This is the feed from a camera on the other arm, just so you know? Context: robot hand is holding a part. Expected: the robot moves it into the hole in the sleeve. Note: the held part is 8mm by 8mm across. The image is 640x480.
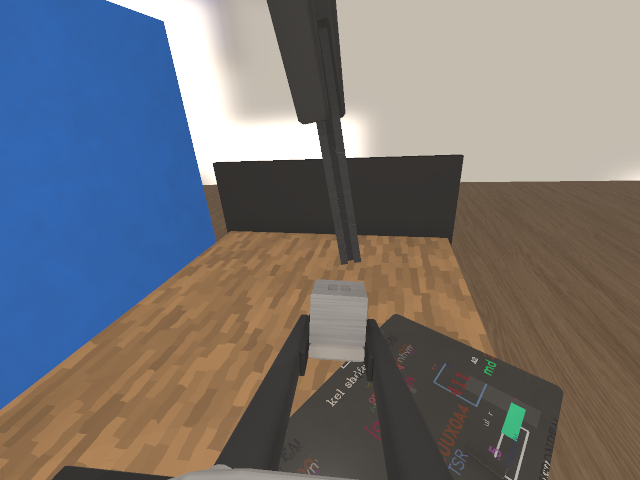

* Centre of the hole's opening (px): (339, 287)
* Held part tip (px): (350, 259)
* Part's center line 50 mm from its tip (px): (329, 129)
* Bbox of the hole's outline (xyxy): [328, 283, 350, 291]
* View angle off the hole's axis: 73°
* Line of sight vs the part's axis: 64°
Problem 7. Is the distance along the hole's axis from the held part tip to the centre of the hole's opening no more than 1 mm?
No
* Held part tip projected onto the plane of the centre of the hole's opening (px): (349, 289)
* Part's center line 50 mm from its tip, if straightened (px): (357, 130)
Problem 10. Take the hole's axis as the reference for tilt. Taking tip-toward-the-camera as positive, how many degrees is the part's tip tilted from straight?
-14 degrees
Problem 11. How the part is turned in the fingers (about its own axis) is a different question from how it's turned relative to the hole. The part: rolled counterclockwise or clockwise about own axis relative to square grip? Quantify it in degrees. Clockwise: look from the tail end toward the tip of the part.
Counterclockwise, 20°
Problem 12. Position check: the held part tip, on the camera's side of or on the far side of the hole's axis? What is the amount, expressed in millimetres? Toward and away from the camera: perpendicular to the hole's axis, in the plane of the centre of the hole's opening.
Camera's side, 1.8 mm
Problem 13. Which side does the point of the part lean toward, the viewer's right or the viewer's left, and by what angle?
The viewer's right, 11°
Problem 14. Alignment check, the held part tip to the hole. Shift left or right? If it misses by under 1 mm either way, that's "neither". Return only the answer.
Left
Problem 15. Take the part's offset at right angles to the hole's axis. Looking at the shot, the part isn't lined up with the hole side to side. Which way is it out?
Right
